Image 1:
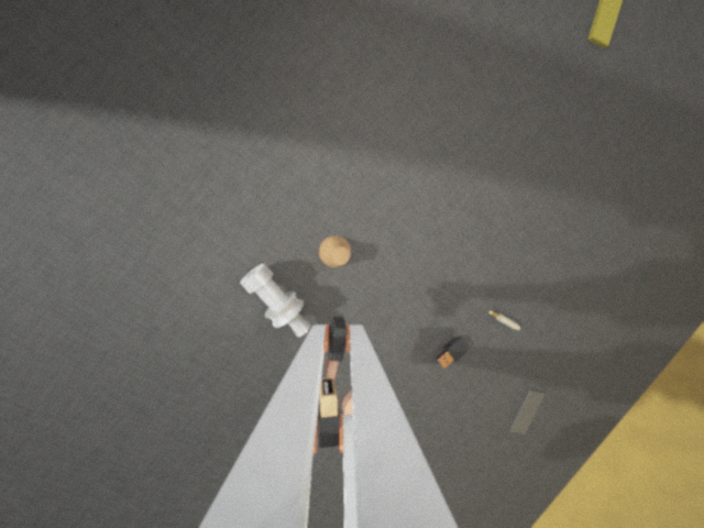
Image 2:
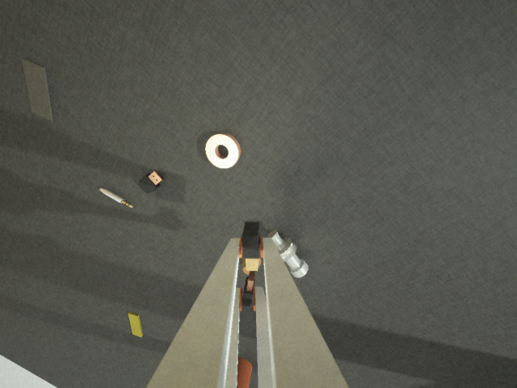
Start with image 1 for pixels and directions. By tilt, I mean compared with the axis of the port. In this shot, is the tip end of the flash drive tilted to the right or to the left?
It's tilted to the left.
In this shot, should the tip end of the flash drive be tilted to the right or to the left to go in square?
It should be tilted to the right.
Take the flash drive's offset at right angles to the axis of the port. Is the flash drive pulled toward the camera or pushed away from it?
pulled
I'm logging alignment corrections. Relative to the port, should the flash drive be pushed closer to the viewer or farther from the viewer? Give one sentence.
It should be pushed farther from the viewer.
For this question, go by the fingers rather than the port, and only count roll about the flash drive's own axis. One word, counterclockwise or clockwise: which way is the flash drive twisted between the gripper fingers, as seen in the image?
counterclockwise
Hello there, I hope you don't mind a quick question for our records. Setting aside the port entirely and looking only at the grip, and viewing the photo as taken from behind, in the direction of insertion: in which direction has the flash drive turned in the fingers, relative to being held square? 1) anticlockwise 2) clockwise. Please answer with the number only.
1
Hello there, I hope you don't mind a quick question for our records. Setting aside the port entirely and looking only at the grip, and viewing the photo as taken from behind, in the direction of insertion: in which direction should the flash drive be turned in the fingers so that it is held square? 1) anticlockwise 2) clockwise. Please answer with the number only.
2
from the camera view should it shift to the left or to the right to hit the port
to the left
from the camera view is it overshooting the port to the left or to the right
to the right
